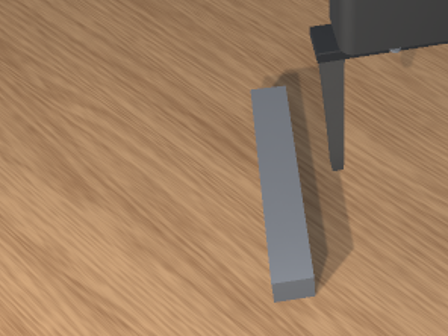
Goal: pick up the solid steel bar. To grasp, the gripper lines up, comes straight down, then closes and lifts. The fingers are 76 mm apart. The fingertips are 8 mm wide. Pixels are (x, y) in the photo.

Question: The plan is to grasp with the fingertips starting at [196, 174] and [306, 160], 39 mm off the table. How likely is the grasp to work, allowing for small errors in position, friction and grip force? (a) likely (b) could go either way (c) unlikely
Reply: c
